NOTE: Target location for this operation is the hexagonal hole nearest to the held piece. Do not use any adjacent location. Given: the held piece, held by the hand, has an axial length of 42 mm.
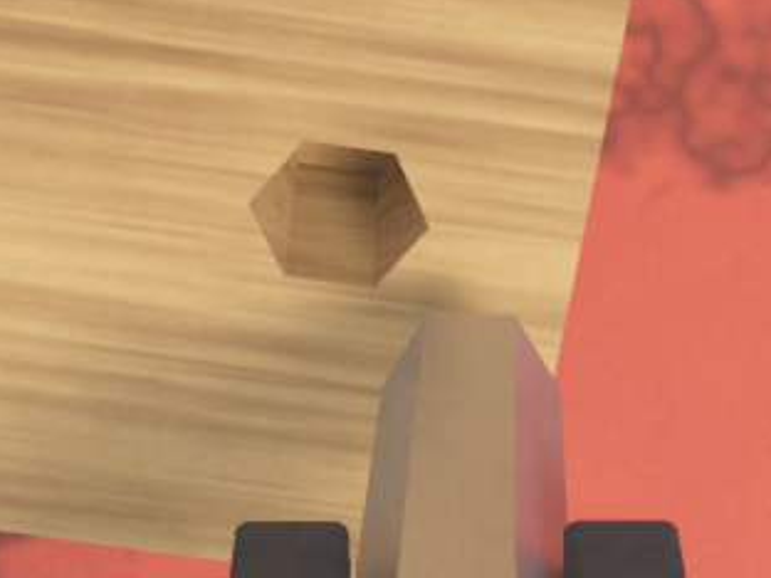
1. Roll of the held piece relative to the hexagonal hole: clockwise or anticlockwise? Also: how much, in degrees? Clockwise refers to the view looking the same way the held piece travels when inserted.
10° anticlockwise
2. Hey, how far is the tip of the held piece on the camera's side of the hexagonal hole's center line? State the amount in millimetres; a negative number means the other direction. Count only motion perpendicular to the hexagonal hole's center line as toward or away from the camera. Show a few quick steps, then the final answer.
Tip at [471, 388], hexagonal hole at [338, 215]
Gap along the axis ≈ 8.7 mm
Pushed straight in, it lands at [468, 308]
Its miss has a component of 89.0 px further from the camera
Scale that way ≈ 11.89 px/mm
Offset = 89.0 / 11.89 = 7.5 mm
Answer: -7.5
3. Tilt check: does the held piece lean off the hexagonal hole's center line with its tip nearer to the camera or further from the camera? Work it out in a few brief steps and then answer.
If it were straight, the held piece would be seen about 39° from end-on
It's seen about 27° from end-on
Its rear end leans 39 - 27 = 12° nearer to the camera, so its tip points further from the camera
Answer: Further
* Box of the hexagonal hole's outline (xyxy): [252, 142, 425, 286]
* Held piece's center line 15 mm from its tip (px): [465, 511]
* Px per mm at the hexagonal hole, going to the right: 14.0
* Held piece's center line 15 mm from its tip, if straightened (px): [476, 554]
